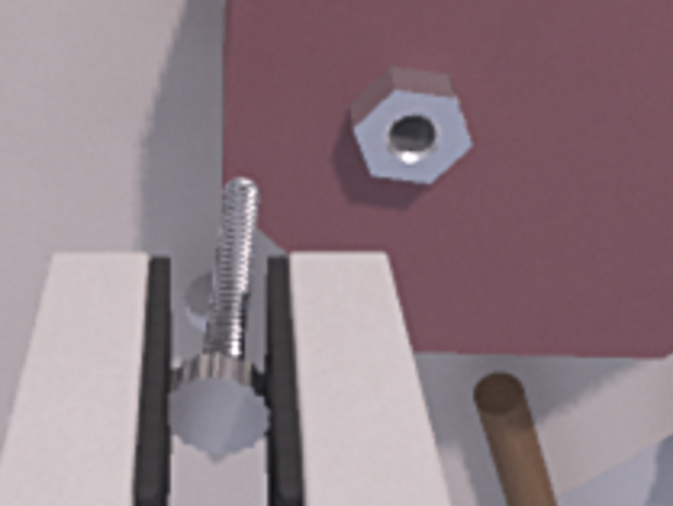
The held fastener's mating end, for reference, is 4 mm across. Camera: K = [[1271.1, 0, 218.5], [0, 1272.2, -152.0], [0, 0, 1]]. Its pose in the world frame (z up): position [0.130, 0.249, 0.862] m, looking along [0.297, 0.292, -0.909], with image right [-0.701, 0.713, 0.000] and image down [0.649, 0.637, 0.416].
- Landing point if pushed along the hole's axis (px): (241, 160)
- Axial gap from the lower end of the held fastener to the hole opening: 0.54 cm
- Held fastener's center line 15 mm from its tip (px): (230, 292)
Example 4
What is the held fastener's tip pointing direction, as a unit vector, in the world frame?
[-0.07, 0.06, -1.00]
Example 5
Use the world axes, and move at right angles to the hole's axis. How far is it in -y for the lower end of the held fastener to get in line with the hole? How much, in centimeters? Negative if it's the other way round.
-1.16
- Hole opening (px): (413, 137)
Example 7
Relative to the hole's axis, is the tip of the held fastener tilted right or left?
Right
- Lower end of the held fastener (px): (241, 191)
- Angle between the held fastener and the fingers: 5 deg
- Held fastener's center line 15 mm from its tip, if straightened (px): (244, 292)
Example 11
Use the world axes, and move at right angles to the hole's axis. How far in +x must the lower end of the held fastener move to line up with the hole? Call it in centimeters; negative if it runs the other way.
-1.58
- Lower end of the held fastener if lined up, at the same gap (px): (419, 168)
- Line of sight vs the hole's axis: 38 deg
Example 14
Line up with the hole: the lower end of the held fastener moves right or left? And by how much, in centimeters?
Right, 1.95 cm
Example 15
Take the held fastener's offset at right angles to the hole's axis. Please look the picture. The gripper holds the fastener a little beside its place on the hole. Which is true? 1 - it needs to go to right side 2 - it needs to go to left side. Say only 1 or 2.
1
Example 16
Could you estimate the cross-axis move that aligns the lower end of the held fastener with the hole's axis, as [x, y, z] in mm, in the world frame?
[-15.8, 11.6, 0.0]
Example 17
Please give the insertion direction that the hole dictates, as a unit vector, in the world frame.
[0.00, 0.00, -1.00]
